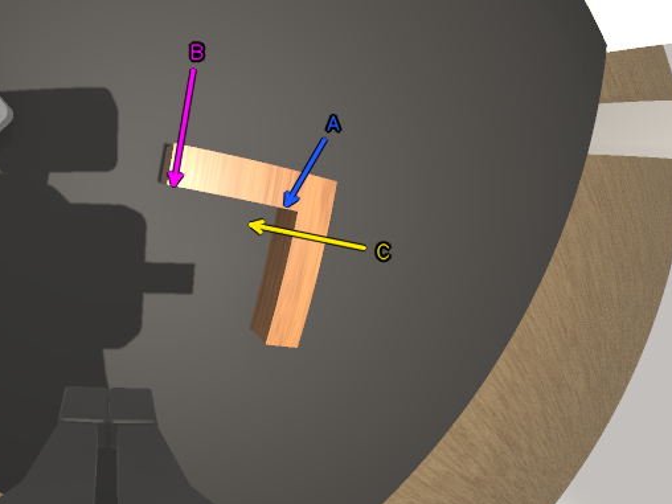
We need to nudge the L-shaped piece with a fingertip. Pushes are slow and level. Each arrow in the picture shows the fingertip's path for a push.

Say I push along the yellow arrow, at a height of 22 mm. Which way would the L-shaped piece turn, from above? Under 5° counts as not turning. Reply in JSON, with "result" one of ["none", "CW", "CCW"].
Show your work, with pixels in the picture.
The push goes from (364, 248) to (251, 224).
In the picture, it goes mostly left.
The center of mass is at (268, 225). Projected to the push's height, it's at (273, 227).
The push's line passes through the center of mass.
Pushing left, through the center of mass, slides it with almost no turn.
Answer: {"result": "none"}
